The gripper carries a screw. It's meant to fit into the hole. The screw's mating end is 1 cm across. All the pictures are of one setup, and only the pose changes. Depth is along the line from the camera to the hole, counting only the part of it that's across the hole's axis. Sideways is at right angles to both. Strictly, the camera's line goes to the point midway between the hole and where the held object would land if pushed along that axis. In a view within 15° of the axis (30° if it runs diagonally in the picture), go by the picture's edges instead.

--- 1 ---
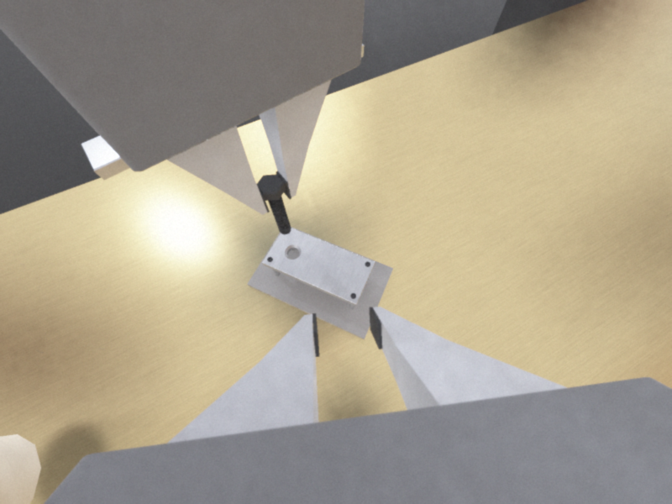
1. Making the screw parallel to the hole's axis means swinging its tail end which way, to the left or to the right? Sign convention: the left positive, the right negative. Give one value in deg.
0

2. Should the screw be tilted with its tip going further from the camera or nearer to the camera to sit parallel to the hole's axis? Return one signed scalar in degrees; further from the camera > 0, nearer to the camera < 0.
0

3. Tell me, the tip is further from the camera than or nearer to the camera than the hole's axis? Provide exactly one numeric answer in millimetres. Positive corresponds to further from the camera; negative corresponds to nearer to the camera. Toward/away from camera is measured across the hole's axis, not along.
0

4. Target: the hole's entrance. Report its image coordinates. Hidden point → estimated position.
(292, 252)

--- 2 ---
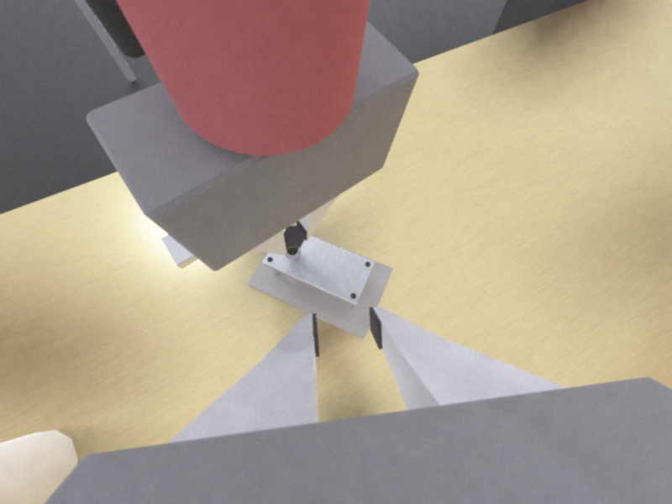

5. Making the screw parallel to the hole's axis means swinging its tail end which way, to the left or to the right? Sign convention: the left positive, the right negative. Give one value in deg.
5

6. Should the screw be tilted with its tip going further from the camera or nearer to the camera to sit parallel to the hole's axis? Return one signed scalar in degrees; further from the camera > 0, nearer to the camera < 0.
-18

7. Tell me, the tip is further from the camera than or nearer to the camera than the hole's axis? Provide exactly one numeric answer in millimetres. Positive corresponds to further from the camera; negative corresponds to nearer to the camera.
0

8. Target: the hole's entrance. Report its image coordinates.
(292, 252)

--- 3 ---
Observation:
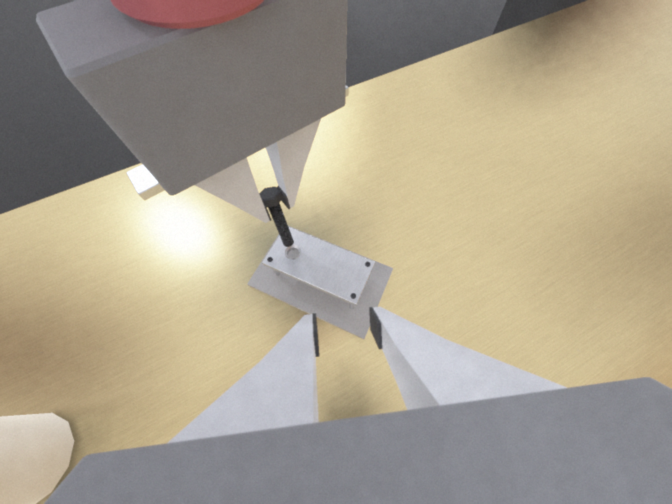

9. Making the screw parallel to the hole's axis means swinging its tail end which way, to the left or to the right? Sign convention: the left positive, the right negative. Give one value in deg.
-2

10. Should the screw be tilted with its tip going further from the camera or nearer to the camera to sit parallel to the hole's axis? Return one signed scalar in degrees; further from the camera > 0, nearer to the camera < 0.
16

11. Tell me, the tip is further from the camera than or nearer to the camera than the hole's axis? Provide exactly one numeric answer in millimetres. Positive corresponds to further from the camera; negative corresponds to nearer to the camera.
3

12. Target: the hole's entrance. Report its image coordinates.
(292, 252)

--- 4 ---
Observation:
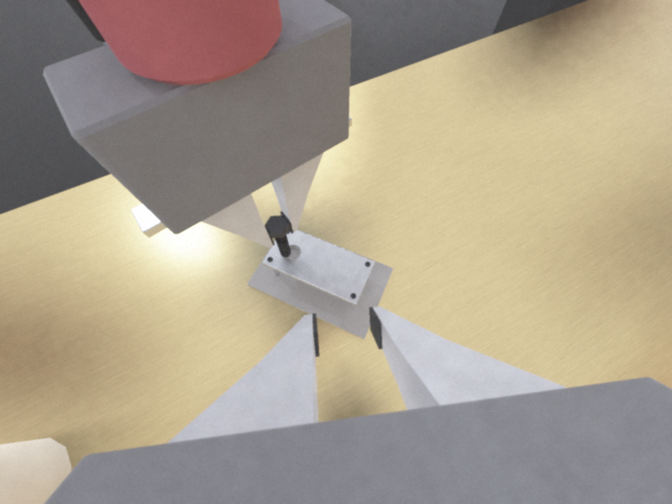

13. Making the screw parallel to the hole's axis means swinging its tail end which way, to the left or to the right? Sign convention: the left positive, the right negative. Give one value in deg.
1

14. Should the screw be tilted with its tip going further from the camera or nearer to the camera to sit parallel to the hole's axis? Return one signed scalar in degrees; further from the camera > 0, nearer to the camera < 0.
-5

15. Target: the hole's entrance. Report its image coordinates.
(292, 252)

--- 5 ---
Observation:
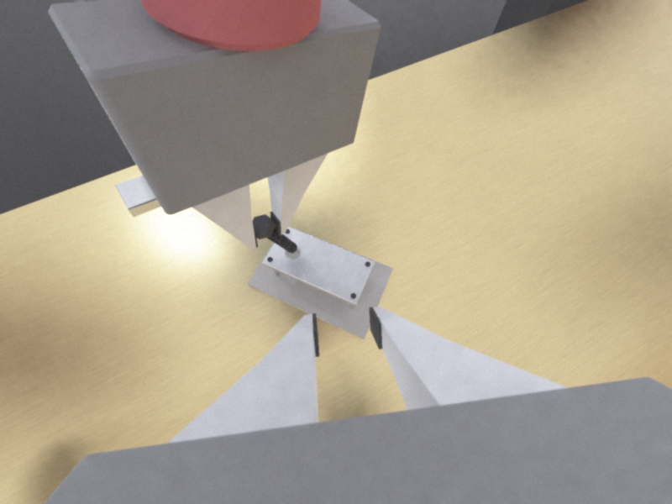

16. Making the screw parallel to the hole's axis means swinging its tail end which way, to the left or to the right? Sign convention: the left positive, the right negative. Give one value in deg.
-17

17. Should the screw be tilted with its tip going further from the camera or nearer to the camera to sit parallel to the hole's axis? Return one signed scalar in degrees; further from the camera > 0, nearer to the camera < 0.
-4

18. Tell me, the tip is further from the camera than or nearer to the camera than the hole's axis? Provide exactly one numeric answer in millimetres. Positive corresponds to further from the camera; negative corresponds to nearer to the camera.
-2

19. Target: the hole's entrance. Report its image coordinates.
(292, 252)

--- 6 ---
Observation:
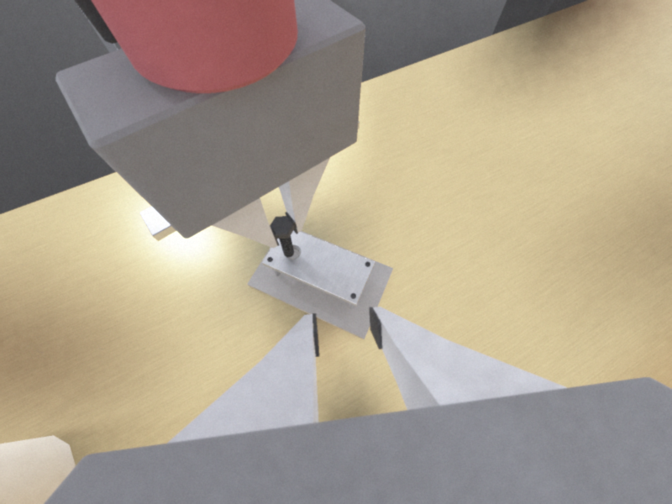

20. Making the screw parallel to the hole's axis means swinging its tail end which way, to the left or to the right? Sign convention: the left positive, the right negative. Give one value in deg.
2

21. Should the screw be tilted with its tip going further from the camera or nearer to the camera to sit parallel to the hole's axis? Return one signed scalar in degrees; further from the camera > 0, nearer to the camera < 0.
-6

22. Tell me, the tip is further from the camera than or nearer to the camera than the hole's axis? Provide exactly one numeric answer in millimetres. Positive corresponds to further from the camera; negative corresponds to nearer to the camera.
0

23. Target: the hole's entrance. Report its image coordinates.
(292, 252)

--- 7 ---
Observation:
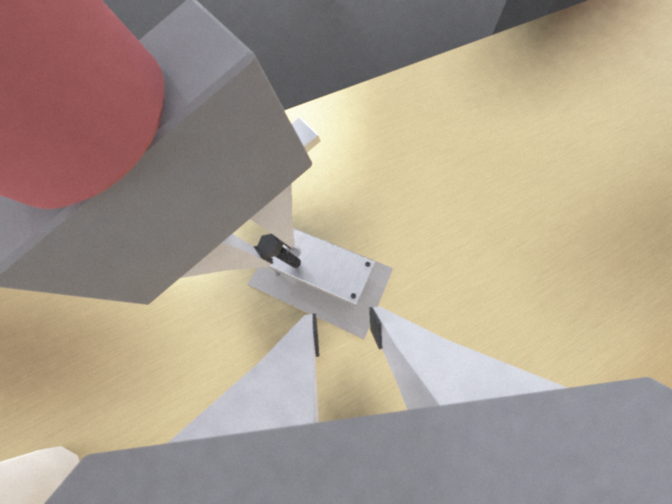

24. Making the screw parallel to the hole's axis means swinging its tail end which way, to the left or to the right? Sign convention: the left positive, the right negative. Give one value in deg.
-15

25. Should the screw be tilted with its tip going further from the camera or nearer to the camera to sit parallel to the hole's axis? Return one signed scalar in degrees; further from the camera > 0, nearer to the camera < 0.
-5

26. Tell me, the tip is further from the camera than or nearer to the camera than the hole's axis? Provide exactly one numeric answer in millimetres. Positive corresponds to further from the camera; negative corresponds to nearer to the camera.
-14

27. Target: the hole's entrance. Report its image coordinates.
(292, 252)

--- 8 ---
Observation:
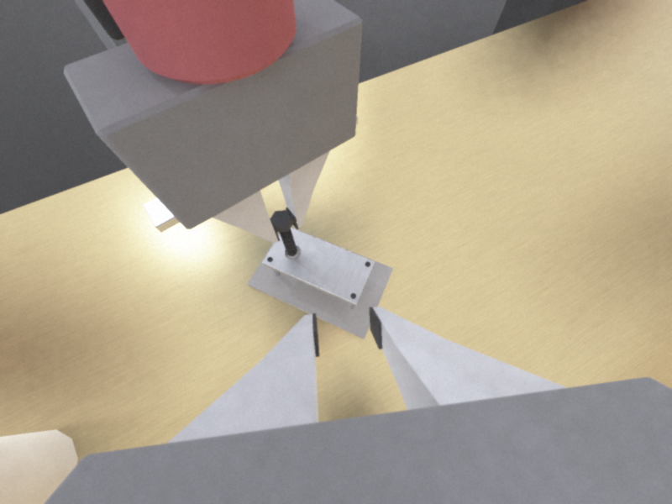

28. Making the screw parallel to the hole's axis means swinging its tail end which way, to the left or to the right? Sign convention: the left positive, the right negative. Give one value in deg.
0

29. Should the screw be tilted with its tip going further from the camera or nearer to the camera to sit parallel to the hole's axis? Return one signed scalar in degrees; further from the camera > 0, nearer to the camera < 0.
0

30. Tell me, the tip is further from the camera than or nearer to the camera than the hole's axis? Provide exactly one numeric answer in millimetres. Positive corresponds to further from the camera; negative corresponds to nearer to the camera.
0

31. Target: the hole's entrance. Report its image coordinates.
(292, 252)
